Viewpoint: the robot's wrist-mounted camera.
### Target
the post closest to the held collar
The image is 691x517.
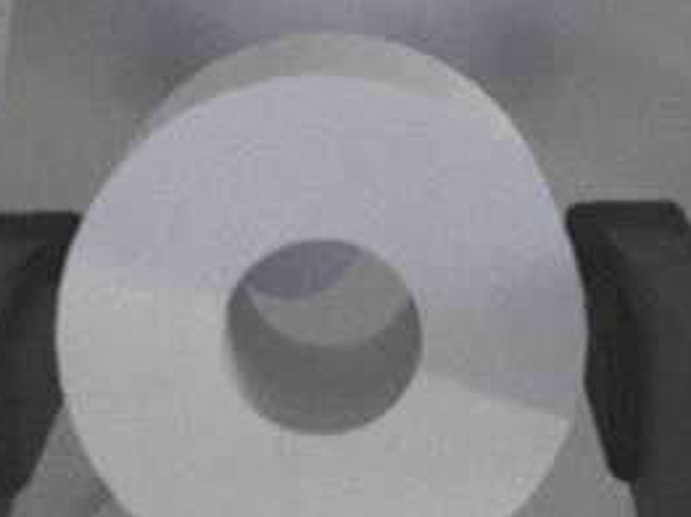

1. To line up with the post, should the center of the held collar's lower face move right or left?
Left
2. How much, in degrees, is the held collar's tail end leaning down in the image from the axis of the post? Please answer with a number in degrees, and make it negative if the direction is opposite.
0.0
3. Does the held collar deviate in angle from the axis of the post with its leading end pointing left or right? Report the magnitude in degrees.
Right, 0.1°
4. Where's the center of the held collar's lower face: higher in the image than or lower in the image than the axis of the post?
Lower
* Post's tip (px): [289, 227]
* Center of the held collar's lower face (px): [329, 261]
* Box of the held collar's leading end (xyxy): [99, 33, 558, 484]
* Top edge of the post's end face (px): [289, 155]
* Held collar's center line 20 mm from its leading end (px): [321, 333]
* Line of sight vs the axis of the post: 12.4°
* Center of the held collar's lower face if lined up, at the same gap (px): [288, 234]
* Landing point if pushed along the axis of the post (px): [329, 253]
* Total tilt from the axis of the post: 0.1°
